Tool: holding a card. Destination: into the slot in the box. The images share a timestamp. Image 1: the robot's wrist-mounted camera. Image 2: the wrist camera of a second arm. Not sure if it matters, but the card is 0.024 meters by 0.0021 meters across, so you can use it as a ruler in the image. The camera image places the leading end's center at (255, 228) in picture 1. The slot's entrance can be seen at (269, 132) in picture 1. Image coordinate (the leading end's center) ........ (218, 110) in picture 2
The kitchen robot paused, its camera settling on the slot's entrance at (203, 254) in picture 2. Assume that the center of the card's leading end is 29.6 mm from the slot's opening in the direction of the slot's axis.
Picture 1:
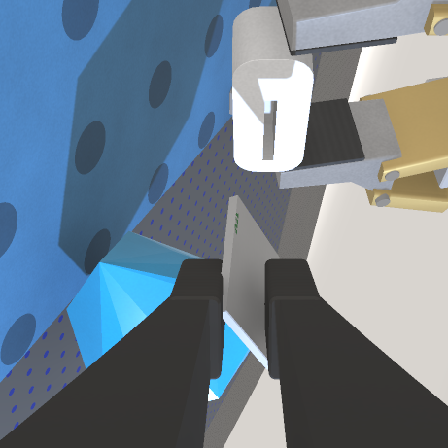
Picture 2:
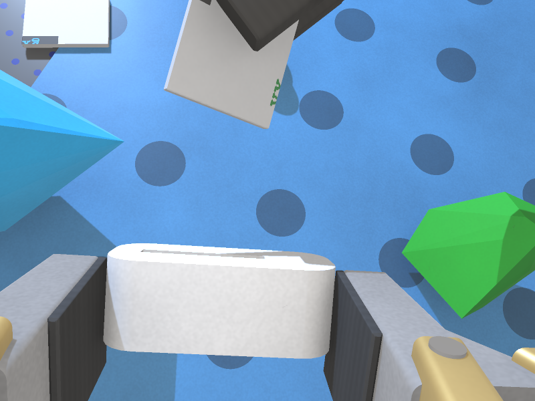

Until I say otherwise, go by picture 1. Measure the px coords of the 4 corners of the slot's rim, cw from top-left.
(264, 100), (277, 100), (273, 160), (262, 160)
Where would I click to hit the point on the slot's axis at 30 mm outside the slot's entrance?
(271, 232)
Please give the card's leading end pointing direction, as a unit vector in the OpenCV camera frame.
[0.06, -0.77, 0.63]
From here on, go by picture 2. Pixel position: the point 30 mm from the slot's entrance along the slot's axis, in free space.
(213, 105)
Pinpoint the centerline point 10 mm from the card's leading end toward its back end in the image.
(231, 64)
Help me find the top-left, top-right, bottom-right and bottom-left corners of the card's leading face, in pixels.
(163, 90), (166, 89), (268, 129), (263, 129)
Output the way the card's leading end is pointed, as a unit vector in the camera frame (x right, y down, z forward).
[-0.27, 0.96, -0.02]
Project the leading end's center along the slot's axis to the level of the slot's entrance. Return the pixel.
(209, 251)
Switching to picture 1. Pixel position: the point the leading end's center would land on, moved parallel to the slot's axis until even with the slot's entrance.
(254, 129)
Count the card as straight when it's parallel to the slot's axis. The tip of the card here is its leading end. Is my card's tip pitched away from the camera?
Yes.
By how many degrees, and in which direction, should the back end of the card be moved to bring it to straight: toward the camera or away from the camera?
12°, away from the camera
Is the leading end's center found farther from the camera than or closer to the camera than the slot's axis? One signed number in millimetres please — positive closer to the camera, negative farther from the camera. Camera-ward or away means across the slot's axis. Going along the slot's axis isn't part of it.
1.2
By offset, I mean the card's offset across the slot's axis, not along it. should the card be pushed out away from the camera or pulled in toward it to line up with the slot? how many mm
pushed out away from the camera, 1.2 mm
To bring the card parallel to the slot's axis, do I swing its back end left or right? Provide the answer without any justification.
right
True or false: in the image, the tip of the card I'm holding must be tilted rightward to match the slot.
False
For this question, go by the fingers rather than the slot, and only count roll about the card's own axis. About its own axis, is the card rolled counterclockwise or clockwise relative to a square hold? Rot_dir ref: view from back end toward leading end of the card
counterclockwise
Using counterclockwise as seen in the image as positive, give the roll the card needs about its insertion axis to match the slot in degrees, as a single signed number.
-26
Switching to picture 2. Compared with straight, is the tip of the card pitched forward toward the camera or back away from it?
The tip is pitched forward toward the camera.
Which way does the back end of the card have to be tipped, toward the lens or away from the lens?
Toward the lens
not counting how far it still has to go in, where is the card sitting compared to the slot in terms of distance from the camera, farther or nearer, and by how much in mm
farther, 3.8 mm
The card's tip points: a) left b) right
a
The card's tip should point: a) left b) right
b
